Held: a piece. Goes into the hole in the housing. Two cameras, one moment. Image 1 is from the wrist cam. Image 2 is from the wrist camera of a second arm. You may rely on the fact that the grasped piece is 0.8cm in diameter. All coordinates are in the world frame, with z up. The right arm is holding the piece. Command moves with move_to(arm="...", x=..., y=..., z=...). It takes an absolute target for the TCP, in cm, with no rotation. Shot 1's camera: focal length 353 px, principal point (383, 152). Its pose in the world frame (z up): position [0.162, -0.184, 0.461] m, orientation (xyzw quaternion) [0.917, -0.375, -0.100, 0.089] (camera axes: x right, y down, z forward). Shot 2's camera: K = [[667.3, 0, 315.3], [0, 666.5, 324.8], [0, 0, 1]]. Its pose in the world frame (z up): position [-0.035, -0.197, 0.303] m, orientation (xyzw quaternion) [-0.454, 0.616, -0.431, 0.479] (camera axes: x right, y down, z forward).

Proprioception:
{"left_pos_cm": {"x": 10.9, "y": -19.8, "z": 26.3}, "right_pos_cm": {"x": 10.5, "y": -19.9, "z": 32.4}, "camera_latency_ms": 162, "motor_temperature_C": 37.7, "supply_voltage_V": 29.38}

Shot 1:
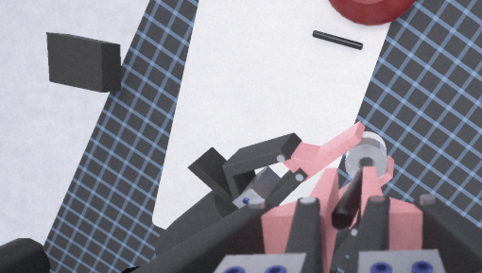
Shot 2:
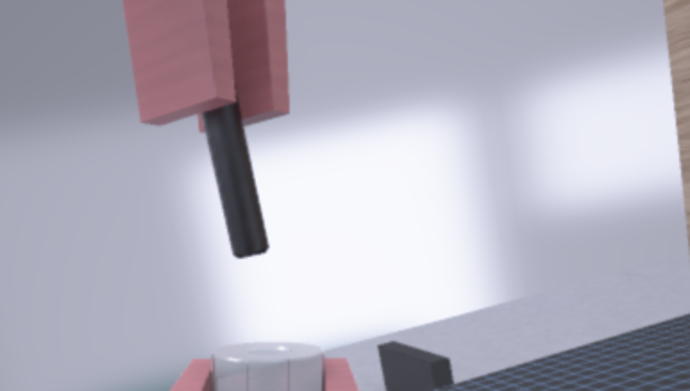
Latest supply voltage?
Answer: 29.38 V
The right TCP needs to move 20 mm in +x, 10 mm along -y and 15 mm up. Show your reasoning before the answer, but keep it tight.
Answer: Now at {"x": 10.5, "y": -19.9, "z": 32.4}
Move by {"x": 2.0, "y": -1.0, "z": 1.5}
x: 10.5 + 2.0 = 12.5
y: -19.9 - 1.0 = -20.9
z: 32.4 + 1.5 = 33.9
Final answer: move_to(arm="right", x=12.5, y=-20.9, z=33.9)
